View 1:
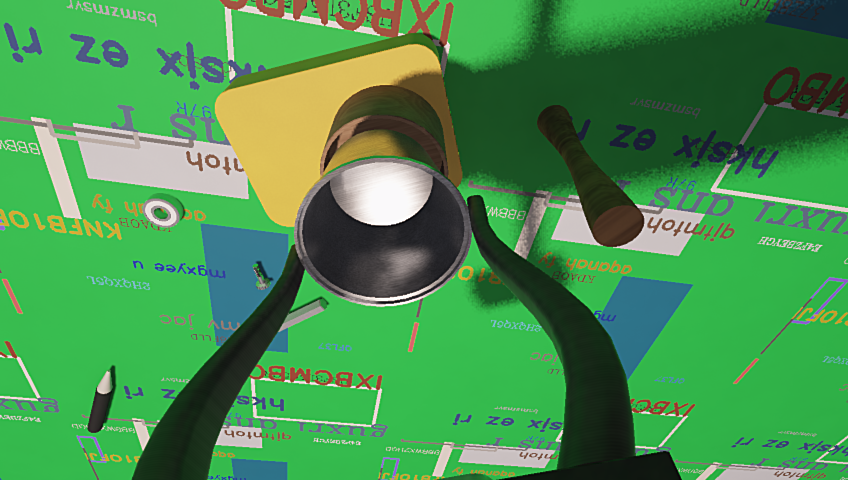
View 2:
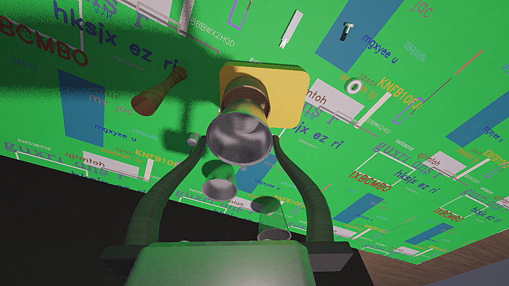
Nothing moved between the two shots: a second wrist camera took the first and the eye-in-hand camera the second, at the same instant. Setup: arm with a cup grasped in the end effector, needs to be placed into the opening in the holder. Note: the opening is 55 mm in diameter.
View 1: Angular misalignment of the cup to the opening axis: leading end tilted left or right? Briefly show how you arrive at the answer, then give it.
Leading end at (381, 180)
30 mm back along its center line: (383, 216)
If it were straight, that would be at (377, 219)
The difference has a component of 5.5 px right
At about 2.63 px/mm, that's 5.5 / 2.63 = 2.1 mm
Its back end leans asin(2.1 / 30) = 4° that way, so its leading end points left
So: Left

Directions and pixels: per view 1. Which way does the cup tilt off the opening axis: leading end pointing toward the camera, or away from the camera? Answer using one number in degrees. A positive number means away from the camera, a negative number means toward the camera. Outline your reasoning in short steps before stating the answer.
Leading end at (381, 180)
30 mm back along its center line: (383, 216)
If it were straight, that would be at (377, 219)
The difference has a component of 3.8 px toward the camera
At about 2.17 px/mm, that's 3.8 / 2.17 = 1.8 mm
Its back end leans asin(1.8 / 30) = 3° that way, so its leading end points away from the camera
So: +3

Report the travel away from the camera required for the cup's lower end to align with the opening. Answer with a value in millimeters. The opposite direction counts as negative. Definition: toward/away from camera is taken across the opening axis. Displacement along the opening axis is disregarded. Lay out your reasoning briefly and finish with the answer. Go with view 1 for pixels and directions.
View 1: leading end at (381, 180), opening at (384, 176)
View 2: leading end at (244, 117), opening at (245, 110)
Let g be the gap along the axis, d the offset away from view 1's camera, and s the offset to the right in view 1
s ≈ -1.0 mm
In view 1 it looks 2.1 mm out along the axis: 0.49 g + 0.87 d = 2.1
In view 2 it looks 8.1 mm out along the axis: 0.44 g - 0.84 d - 0.33 s = 8.1
Solving: g = 10.7 mm, d = -3.6 mm
So: +3.6

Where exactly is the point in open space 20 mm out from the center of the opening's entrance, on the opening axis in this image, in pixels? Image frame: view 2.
(245, 118)

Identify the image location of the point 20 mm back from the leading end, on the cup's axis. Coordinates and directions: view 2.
(242, 127)

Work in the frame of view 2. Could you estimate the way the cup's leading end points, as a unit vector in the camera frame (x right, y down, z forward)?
[0.07, -0.61, 0.79]

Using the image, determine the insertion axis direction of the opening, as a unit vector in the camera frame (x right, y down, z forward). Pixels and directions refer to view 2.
[-0.02, -0.59, 0.80]

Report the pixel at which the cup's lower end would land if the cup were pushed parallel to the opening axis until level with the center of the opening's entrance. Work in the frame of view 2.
(245, 113)

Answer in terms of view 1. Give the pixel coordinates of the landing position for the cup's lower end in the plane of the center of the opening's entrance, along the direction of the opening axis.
(382, 168)
